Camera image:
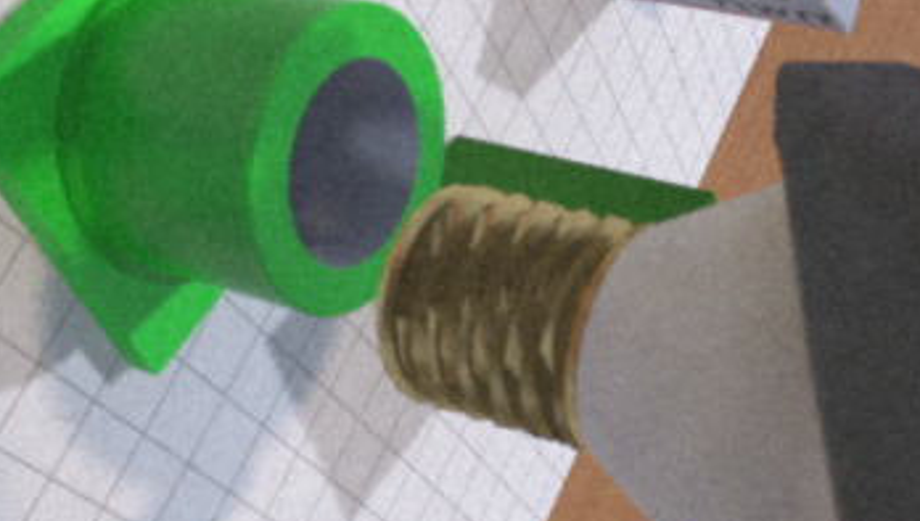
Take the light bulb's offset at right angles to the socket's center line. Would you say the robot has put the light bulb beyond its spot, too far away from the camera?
No
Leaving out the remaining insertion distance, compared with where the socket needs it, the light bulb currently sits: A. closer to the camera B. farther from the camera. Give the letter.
A
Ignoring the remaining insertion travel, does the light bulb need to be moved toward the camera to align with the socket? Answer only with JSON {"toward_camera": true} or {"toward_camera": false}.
{"toward_camera": false}
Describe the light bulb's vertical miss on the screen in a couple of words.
Too far down
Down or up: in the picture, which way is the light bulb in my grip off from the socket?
down
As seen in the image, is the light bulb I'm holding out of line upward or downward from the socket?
downward
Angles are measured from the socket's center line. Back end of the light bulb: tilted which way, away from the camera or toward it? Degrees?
Toward the camera, 2°
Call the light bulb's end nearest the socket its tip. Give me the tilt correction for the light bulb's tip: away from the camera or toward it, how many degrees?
Toward the camera, 2°
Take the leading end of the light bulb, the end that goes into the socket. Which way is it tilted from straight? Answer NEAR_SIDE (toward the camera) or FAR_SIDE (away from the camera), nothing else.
FAR_SIDE
